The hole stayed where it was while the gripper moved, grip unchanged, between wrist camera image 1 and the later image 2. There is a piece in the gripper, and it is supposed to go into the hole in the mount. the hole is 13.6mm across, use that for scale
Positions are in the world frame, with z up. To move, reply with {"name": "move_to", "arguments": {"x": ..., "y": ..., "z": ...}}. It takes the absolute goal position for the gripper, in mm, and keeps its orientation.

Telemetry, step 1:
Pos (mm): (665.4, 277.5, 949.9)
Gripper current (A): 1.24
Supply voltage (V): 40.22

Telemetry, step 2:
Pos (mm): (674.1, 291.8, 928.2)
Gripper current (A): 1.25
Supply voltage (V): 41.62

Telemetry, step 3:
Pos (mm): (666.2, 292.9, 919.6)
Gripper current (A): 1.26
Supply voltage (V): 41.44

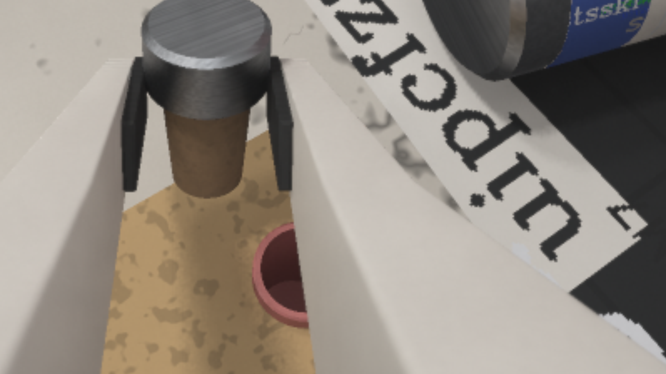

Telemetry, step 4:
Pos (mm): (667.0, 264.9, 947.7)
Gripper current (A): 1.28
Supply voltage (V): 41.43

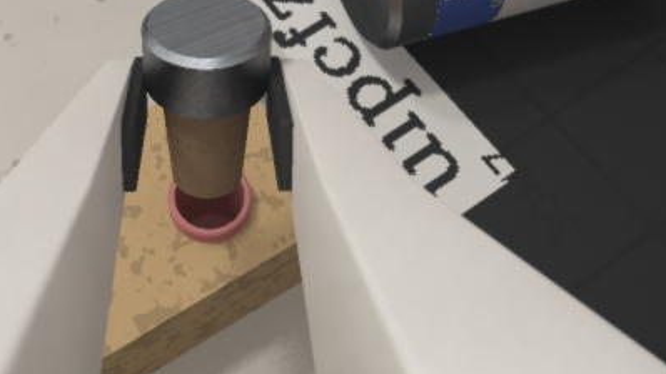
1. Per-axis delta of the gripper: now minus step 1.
(1.6, -12.6, -2.2)

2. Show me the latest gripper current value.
1.28 A

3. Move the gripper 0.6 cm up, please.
{"name": "move_to", "arguments": {"x": 667.0, "y": 264.9, "z": 953.7}}
